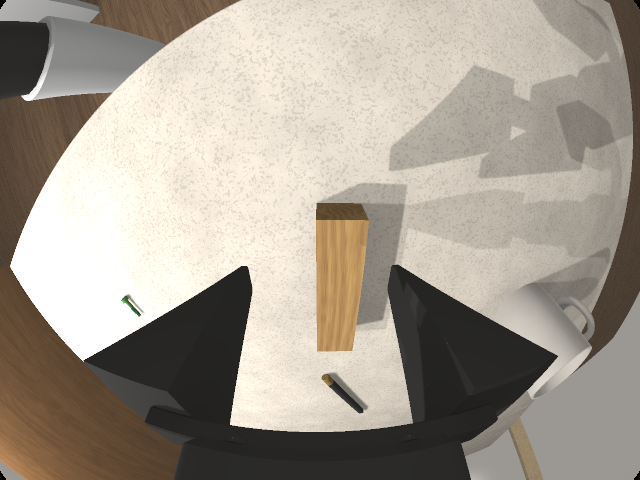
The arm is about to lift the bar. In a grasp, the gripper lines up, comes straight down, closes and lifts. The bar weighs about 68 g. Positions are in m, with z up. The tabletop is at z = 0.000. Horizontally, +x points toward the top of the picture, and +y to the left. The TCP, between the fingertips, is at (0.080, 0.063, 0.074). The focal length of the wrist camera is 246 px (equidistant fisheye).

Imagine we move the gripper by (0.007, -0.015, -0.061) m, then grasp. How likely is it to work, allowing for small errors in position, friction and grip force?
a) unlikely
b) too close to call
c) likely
c

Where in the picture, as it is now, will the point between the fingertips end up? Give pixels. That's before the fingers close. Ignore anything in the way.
(342, 211)

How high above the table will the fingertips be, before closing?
0.013 m
